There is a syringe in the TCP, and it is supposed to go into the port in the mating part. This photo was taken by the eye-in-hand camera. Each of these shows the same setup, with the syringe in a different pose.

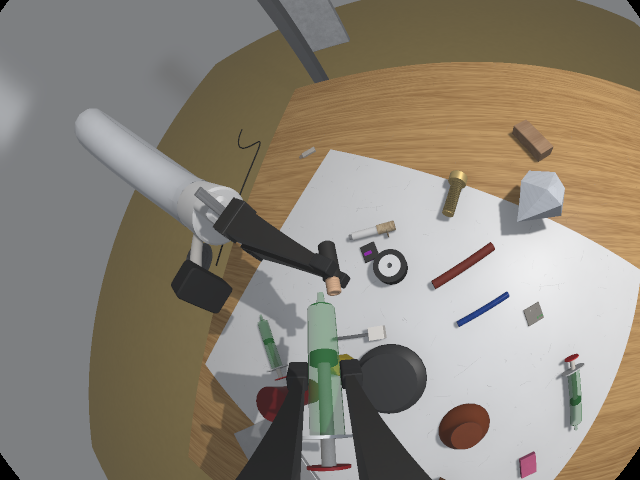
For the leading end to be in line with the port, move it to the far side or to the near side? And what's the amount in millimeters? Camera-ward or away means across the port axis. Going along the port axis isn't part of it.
far side, 4.1 mm

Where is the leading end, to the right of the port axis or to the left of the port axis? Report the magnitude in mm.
left, 8.6 mm

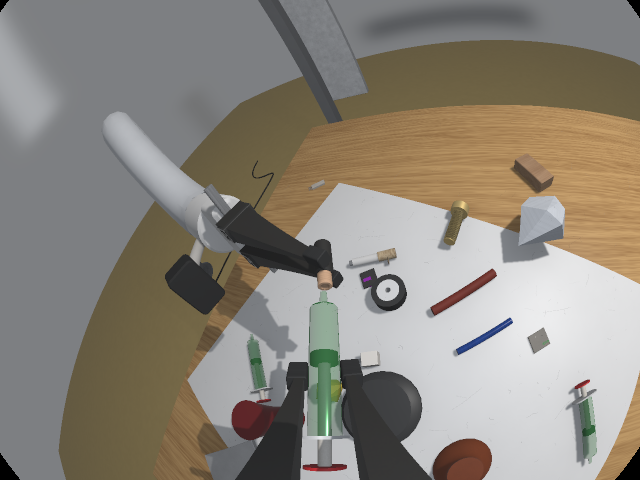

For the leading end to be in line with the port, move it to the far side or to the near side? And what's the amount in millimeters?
near side, 2.8 mm

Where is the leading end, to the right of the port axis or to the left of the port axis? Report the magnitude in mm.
left, 1.2 mm
